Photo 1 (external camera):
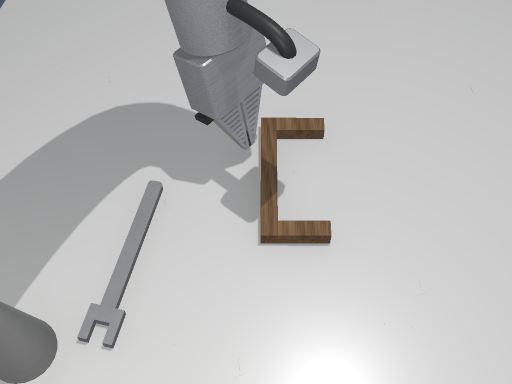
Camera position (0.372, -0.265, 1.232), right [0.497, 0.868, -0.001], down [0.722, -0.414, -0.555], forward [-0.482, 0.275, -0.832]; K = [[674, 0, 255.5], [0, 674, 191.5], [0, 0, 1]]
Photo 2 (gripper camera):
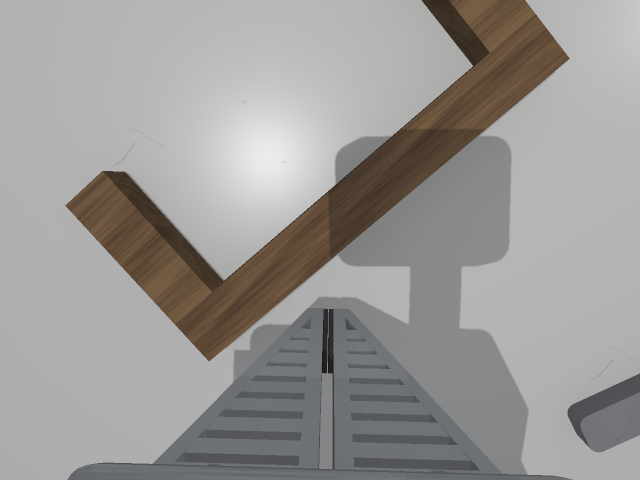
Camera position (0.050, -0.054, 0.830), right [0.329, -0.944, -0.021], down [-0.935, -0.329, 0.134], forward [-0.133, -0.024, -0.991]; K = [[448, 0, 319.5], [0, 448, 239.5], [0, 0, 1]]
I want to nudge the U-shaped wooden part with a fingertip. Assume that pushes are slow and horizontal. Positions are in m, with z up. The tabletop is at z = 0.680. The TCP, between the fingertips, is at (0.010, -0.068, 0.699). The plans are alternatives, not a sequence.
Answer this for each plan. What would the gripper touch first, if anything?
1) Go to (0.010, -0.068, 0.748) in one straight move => Nothing
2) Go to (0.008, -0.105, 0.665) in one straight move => The table
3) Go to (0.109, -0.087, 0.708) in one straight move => Nothing
